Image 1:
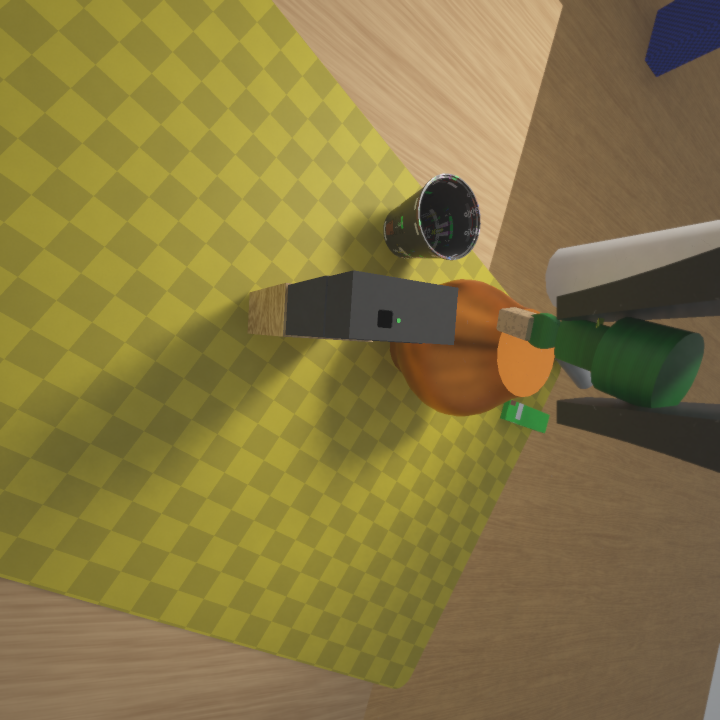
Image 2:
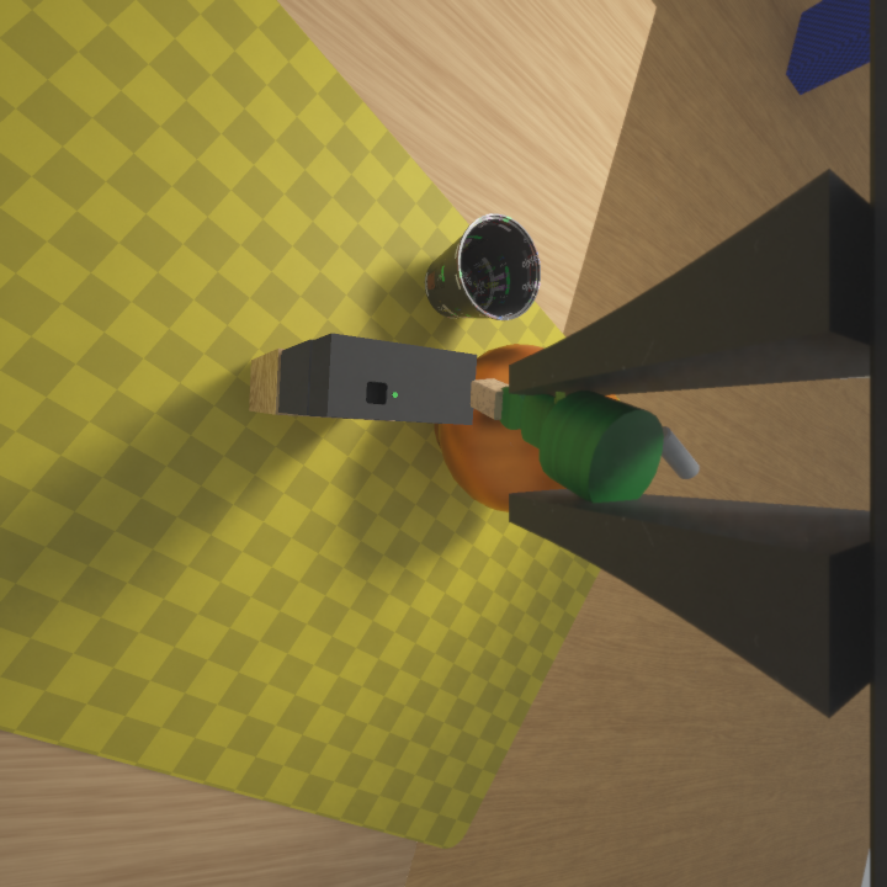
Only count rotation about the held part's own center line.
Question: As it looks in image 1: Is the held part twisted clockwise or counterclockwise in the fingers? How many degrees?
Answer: 8.7° counterclockwise
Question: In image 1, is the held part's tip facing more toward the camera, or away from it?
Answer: away
